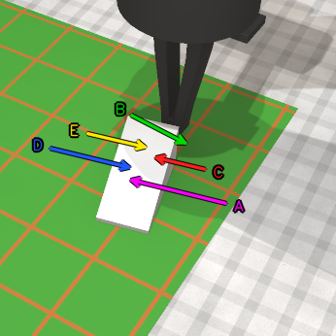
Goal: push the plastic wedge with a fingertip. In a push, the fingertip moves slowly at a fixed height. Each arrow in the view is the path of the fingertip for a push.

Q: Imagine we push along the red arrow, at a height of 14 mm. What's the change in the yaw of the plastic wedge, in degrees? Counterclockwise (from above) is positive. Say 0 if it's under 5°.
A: 17
